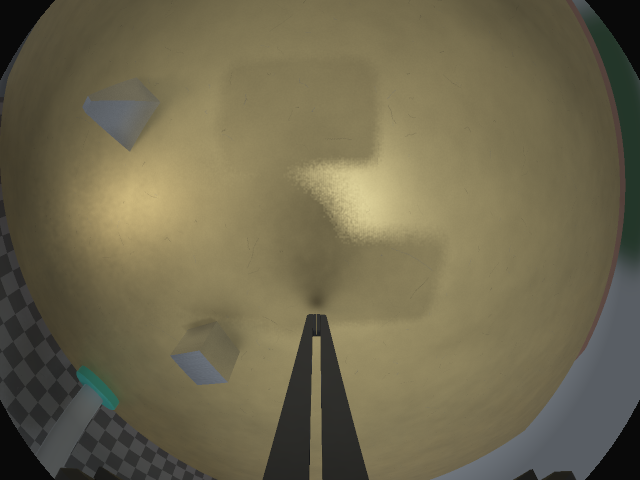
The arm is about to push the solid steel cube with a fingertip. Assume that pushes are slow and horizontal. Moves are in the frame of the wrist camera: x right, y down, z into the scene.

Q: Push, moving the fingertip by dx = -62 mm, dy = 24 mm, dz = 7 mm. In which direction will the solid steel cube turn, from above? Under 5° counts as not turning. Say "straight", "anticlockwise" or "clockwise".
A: straight

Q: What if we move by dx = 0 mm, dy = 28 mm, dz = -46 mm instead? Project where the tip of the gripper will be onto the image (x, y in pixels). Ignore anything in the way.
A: [315, 414]
